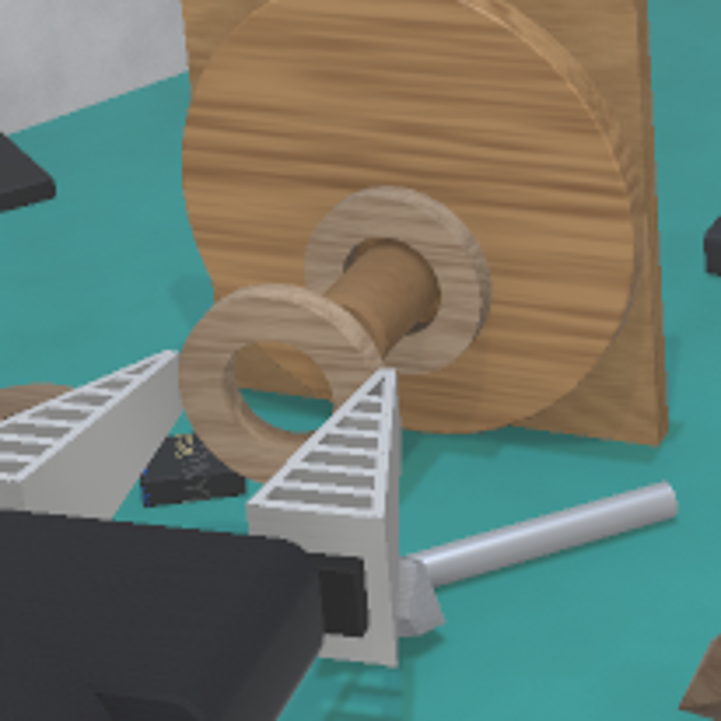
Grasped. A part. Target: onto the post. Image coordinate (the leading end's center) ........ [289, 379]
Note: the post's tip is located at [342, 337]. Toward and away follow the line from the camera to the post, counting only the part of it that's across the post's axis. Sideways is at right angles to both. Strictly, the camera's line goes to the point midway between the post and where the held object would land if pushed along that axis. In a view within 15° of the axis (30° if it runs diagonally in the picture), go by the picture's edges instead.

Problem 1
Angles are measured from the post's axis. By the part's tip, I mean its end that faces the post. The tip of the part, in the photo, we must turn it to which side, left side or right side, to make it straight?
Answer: right
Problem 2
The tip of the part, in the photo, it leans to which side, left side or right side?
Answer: left
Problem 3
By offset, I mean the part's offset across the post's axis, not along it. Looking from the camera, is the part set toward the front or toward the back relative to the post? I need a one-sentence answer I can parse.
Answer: It is set toward the front.
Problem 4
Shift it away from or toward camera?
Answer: Away
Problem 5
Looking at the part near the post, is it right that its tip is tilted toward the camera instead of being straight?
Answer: No
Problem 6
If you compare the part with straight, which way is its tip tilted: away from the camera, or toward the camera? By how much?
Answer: Away from the camera, 4 degrees
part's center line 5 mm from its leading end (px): [282, 388]
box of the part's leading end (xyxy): [191, 283, 389, 473]
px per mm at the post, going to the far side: 2.9
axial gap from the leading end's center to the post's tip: 34 mm
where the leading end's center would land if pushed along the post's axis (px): [346, 320]
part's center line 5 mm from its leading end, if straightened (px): [280, 388]
